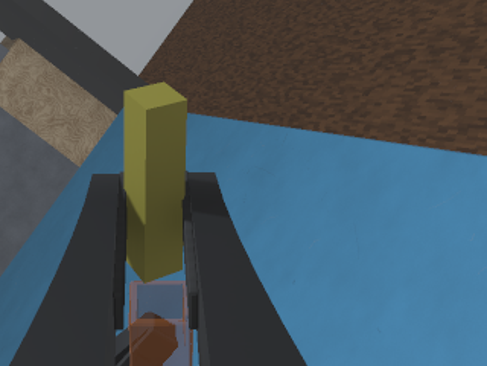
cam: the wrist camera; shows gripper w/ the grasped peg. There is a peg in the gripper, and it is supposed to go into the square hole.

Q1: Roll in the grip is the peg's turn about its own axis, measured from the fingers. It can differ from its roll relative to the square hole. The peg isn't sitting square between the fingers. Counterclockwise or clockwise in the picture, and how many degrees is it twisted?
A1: Counterclockwise, 29°
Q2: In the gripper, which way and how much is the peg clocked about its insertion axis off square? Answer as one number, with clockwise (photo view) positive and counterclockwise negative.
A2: -29°
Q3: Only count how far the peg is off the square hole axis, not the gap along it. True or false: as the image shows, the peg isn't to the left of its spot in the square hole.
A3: False
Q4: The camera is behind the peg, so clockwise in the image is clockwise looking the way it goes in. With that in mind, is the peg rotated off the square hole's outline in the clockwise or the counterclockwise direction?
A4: It's rotated off in the counterclockwise direction.
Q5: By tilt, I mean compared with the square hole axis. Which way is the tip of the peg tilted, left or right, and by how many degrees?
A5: Left, 2 degrees
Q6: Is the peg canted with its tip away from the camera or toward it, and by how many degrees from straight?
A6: Tip toward the camera, 2°
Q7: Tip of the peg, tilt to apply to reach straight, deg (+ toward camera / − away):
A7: -2°
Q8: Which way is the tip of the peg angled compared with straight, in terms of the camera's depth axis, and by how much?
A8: Toward the camera, 2°
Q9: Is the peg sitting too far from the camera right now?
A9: No
